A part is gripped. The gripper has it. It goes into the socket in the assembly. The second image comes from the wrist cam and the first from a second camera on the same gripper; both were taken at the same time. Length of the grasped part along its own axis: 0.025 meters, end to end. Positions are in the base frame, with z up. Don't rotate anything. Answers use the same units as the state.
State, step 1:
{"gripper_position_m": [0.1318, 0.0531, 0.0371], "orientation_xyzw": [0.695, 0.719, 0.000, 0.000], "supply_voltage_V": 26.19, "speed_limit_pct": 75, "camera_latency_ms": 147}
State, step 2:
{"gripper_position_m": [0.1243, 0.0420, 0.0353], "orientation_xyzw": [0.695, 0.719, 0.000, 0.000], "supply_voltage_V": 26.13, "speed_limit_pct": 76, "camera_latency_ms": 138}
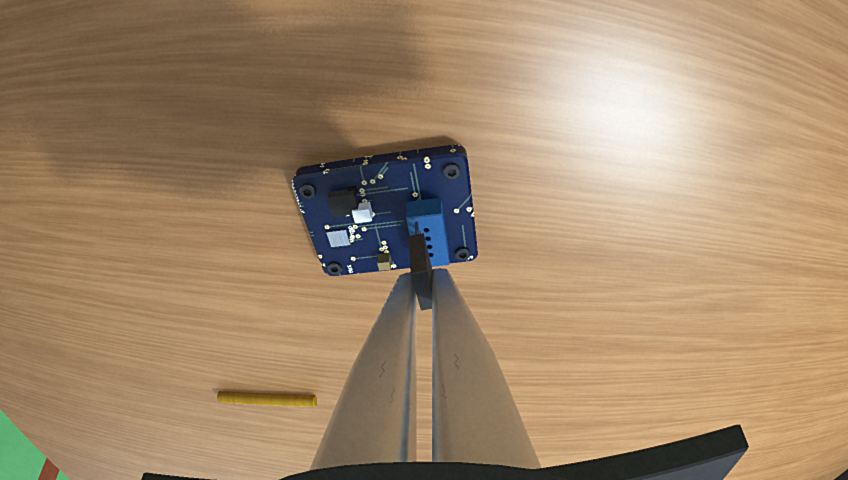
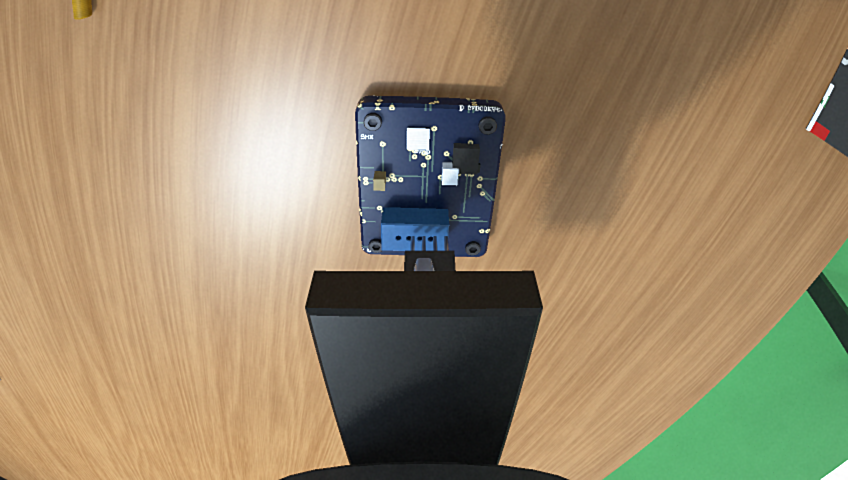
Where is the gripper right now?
[0.1243, 0.0420, 0.0353]
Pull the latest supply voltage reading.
26.13 V
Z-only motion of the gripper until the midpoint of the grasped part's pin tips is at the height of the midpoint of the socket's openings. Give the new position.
[0.1243, 0.0420, 0.0334]
